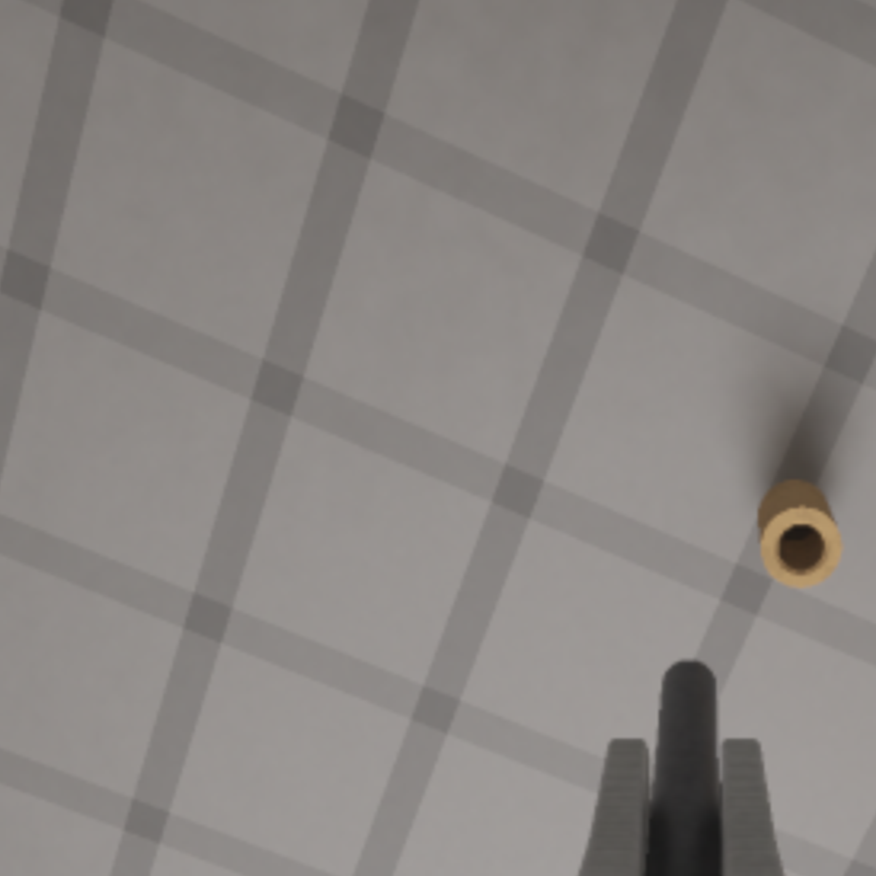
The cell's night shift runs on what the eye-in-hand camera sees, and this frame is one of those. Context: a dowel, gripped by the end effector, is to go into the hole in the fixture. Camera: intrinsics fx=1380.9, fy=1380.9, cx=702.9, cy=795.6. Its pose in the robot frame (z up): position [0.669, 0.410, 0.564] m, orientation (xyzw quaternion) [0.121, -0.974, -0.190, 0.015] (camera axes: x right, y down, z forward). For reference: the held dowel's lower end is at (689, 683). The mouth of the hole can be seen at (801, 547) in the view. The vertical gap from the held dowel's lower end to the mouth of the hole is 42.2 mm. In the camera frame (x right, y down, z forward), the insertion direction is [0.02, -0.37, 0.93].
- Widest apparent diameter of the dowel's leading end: 38 px
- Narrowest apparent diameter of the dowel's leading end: 36 px
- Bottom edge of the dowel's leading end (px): (689, 701)
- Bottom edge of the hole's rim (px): (800, 571)
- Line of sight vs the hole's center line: 12.2°
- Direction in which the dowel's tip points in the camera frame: [0.00, -0.39, 0.92]
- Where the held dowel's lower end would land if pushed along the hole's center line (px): (698, 575)

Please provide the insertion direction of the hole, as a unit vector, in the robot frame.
[0.00, 0.00, -1.00]

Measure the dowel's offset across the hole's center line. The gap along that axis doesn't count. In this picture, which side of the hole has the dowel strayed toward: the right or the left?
It has strayed toward the left.

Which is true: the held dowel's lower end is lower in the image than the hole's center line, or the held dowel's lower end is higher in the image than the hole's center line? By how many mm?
3 mm lower

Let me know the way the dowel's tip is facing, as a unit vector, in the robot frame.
[0.02, -0.01, -1.00]

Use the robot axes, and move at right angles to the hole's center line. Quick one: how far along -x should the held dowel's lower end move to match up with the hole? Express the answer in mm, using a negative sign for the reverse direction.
11

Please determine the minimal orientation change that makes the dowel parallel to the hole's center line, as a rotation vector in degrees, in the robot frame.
[0, 1, 0]
